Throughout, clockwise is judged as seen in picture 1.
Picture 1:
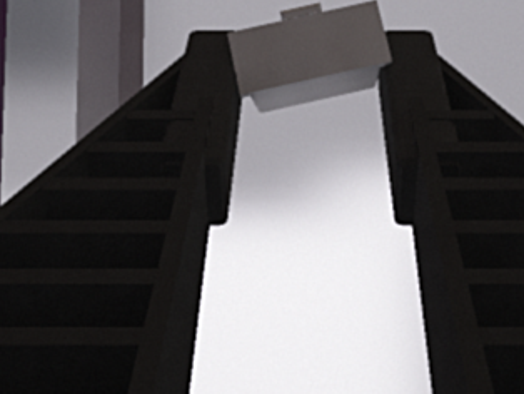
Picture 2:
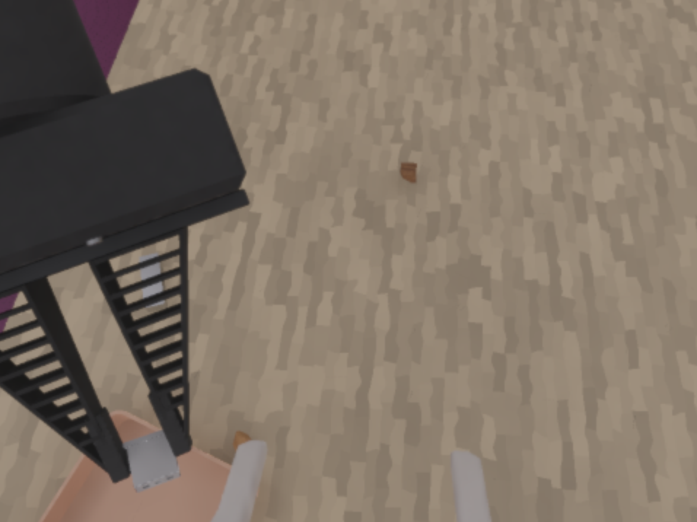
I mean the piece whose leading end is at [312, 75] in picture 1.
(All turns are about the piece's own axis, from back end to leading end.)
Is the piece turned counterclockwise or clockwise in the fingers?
Counterclockwise

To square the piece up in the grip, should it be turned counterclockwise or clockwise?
Clockwise
